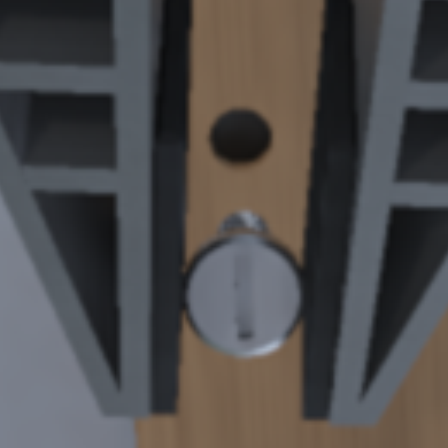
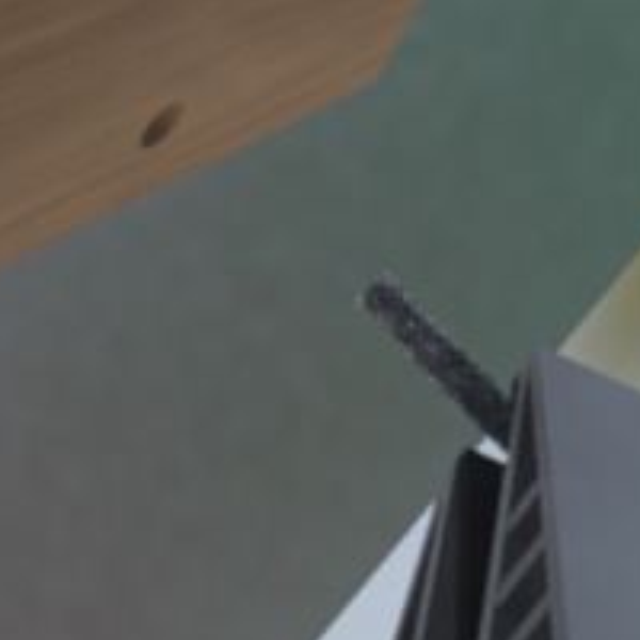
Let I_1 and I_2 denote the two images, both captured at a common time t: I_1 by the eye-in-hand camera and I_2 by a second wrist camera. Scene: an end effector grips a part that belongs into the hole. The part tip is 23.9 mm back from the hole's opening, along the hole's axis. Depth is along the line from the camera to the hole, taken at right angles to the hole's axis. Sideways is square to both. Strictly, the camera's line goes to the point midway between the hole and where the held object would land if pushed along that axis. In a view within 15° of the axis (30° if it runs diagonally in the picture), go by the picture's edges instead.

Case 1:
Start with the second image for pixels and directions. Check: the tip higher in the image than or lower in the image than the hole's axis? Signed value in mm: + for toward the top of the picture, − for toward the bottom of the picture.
1.4
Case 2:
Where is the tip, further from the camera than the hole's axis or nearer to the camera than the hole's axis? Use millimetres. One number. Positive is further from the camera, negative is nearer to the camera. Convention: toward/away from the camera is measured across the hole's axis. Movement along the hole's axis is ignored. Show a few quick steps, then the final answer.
Tip at (372, 289), hole at (162, 125)
Gap along the axis ≈ 23.9 mm
Pushed straight in, it lands at (178, 118)
Its miss has a component of 7.4 px further from the camera
Scale that way ≈ 3.94 px/mm
Offset = 7.4 / 3.94 = 1.9 mm
Answer: 1.9
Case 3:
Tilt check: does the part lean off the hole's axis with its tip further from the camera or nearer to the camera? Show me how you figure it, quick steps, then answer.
Tip at (372, 289)
10 mm back along its center line: (451, 369)
If it were straight, that would be at (457, 365)
The difference has a component of 1.4 px nearer to the camera
At about 1.92 px/mm, that's 1.4 / 1.92 = 0.7 mm
Its rear end leans asin(0.7 / 10) = 4° that way, so its tip points further from the camera
Answer: Further
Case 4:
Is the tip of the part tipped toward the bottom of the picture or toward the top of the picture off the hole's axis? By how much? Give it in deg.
Up, 3°
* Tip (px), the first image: (243, 237)
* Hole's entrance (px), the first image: (240, 139)
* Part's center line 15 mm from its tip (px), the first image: (243, 273)
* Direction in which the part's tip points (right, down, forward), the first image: [-0.03, -0.17, 0.98]
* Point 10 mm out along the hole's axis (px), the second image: (242, 196)
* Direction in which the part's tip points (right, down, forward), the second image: [-0.70, -0.63, 0.34]
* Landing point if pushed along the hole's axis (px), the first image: (241, 167)
